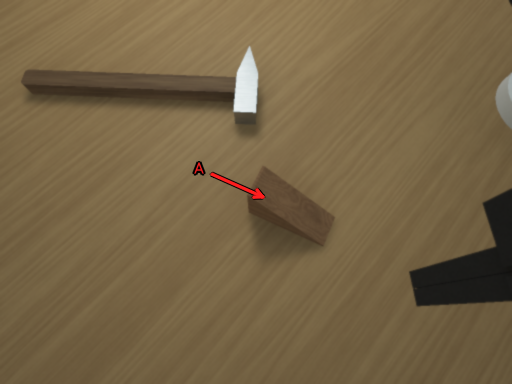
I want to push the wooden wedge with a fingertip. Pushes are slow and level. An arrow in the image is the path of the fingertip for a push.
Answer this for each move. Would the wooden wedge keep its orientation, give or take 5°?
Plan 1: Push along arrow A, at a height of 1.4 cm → Yes.
